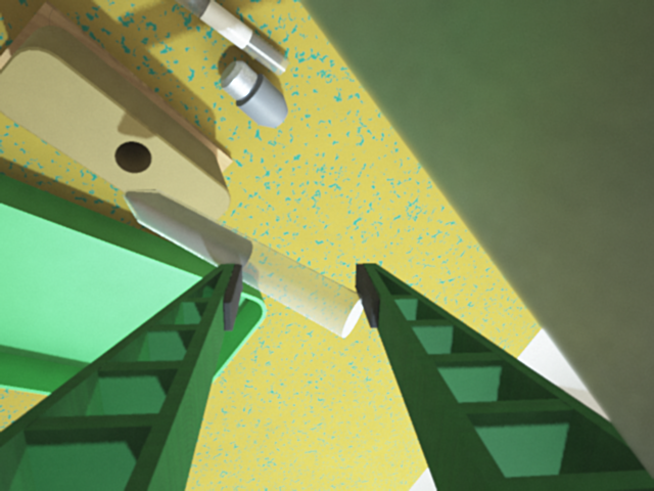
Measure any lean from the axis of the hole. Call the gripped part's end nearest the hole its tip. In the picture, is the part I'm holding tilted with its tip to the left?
Yes

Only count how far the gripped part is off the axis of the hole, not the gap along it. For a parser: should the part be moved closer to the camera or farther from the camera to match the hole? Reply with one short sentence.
It should be moved closer to the camera.

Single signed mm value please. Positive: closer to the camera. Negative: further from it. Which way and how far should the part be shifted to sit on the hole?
2

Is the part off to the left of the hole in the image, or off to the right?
It's off to the left.
